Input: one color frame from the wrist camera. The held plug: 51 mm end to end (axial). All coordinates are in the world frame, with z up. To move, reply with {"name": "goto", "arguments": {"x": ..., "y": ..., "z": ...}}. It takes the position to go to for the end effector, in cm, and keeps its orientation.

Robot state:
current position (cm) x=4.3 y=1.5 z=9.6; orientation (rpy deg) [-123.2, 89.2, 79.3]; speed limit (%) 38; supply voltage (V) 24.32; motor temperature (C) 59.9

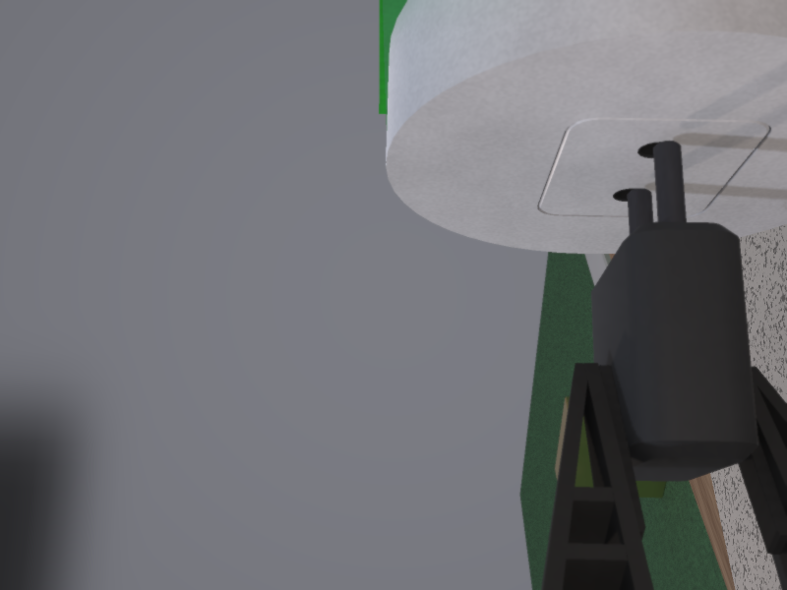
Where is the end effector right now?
x=4.3 y=1.5 z=9.6
